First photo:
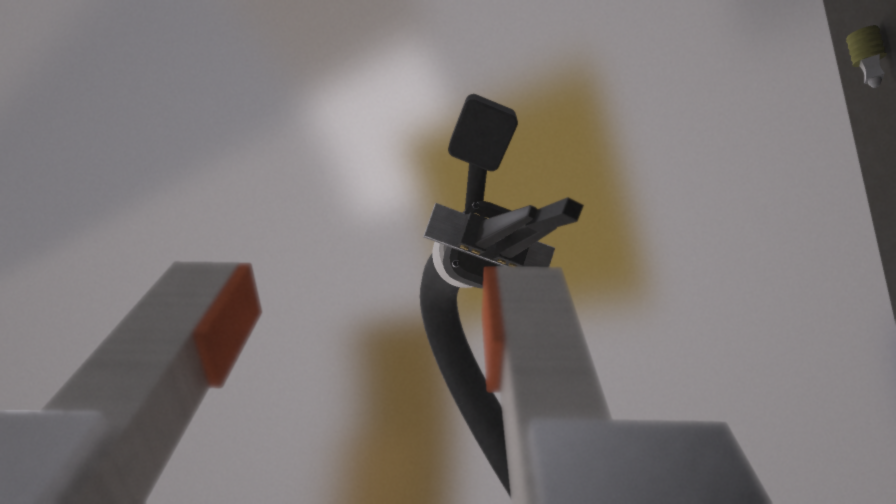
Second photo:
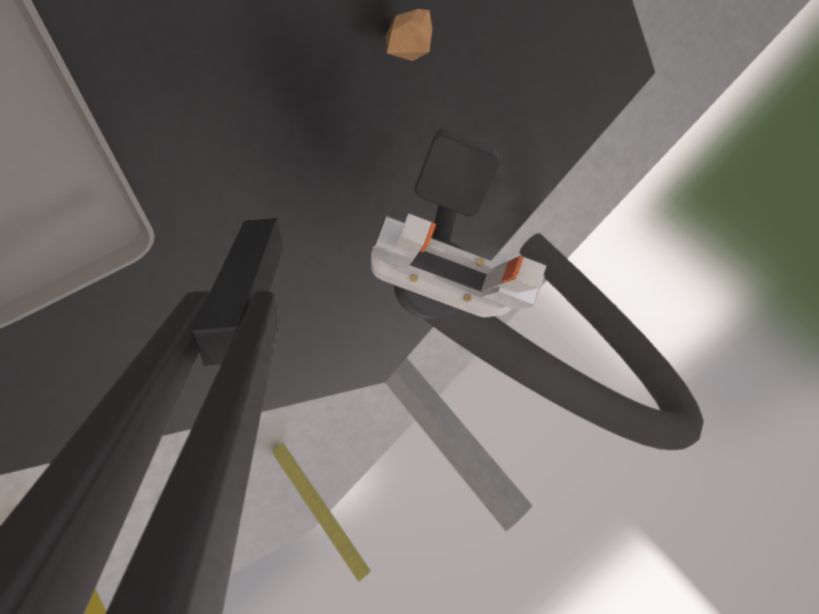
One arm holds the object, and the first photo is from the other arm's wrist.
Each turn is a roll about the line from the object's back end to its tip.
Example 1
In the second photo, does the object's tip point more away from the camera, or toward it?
away
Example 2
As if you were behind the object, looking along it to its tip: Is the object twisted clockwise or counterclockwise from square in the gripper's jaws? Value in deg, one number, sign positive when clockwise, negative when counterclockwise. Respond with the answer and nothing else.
-4
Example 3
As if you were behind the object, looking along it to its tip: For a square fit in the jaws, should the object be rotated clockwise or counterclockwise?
clockwise
